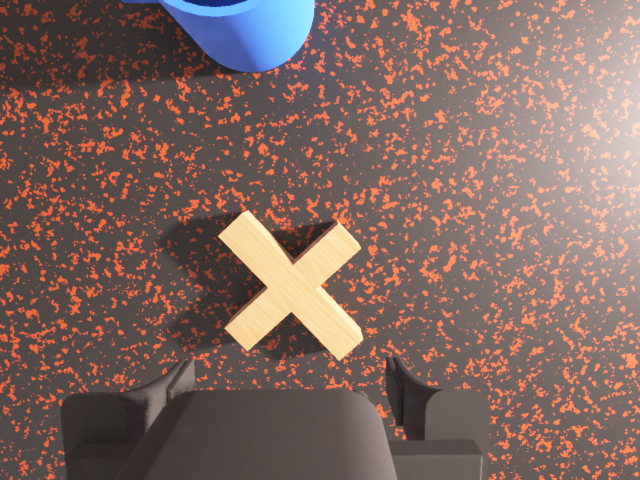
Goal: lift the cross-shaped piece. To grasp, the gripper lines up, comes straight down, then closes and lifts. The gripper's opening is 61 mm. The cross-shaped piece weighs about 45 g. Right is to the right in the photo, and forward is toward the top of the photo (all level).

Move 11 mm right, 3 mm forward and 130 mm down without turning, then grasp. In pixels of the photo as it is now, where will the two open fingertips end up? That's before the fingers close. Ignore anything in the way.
(273, 275) and (371, 274)

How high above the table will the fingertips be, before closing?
11 mm

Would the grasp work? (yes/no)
no
